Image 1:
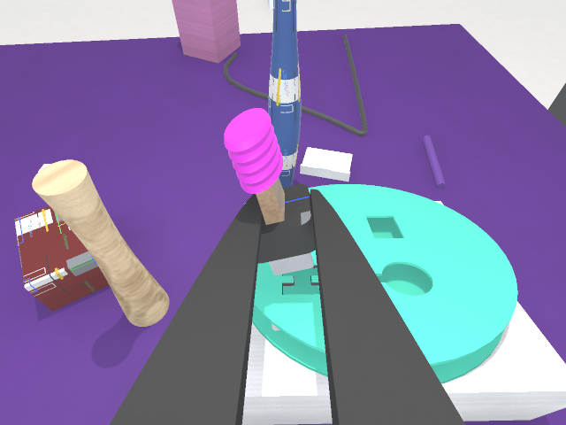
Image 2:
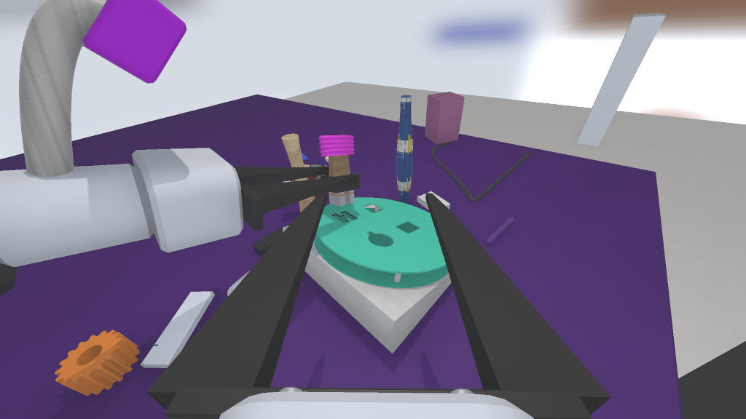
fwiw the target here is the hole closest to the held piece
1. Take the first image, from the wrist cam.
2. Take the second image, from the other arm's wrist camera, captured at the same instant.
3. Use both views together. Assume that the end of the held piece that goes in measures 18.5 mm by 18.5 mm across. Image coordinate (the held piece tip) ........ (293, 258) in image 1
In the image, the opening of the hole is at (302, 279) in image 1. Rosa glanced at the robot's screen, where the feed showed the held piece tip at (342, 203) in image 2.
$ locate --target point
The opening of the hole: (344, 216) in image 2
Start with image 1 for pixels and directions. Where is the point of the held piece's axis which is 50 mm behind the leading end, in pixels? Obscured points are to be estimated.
(261, 167)
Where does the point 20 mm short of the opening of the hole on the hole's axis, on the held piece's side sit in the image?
(303, 247)
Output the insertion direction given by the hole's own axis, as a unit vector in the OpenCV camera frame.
[0.01, 0.84, 0.54]
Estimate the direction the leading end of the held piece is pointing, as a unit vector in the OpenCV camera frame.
[0.28, 0.81, 0.52]
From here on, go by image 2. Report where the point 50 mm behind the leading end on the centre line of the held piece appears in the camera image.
(338, 154)
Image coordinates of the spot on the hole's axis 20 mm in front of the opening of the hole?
(346, 199)
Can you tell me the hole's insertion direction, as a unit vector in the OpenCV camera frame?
[-0.15, 0.90, 0.42]
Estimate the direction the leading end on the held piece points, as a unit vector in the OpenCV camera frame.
[0.05, 0.97, 0.24]
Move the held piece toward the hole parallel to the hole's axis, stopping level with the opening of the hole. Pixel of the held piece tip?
(340, 215)
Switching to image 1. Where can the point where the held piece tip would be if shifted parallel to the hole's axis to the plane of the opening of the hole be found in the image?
(293, 280)
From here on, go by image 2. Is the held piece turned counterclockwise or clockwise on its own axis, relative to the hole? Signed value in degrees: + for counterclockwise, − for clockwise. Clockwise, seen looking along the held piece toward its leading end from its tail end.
-1
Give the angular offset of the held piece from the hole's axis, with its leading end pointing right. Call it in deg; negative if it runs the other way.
+11
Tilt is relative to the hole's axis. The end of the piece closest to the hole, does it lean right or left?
It leans right.
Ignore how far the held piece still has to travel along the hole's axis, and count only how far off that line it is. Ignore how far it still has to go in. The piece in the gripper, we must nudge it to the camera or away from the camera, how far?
To the camera, 2.6 mm.
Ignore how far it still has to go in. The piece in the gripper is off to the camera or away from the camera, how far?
Away from the camera, 2.6 mm.
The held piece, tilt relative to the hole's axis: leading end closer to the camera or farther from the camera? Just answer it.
Closer
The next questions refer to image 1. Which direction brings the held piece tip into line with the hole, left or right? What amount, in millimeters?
Right, 4.5 mm
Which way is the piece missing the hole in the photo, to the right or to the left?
It's missing it to the left.
